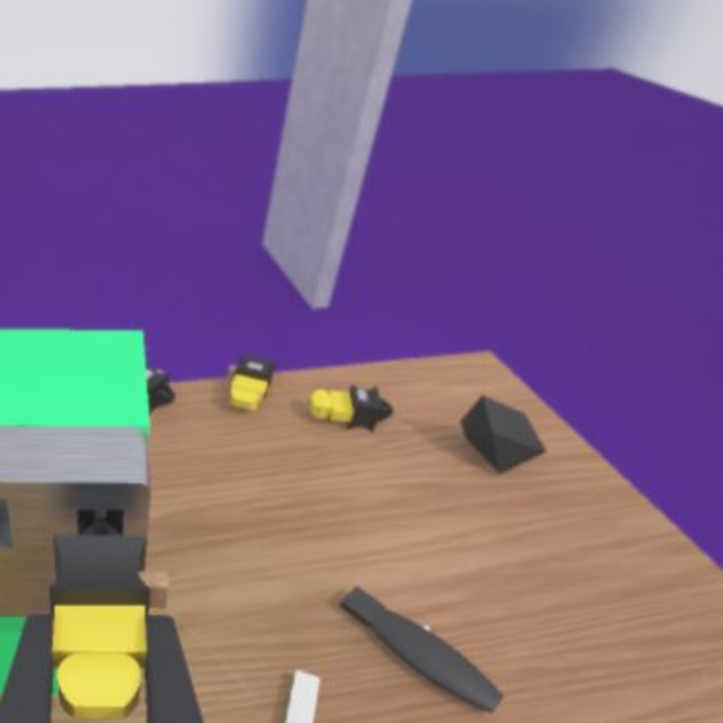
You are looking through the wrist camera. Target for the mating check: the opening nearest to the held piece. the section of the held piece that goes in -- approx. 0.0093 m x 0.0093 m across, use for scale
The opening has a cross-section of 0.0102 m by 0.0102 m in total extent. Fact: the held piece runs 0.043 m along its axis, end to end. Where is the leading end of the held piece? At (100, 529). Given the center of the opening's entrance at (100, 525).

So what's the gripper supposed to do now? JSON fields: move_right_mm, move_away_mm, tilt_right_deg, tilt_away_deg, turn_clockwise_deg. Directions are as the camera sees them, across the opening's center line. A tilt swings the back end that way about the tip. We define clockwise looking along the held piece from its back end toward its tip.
{"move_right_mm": 0.0, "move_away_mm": 0.0, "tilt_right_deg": 0, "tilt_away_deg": 0, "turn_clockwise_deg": 0}
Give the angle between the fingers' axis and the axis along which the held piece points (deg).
0
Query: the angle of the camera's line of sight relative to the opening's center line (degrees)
49
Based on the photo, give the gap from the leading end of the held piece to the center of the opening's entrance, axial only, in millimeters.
1.4
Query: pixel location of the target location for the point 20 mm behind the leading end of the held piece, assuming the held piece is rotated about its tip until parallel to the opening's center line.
(99, 603)
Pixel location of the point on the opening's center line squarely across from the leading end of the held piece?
(100, 529)
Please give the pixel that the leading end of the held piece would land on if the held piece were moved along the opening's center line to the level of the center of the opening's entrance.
(100, 525)
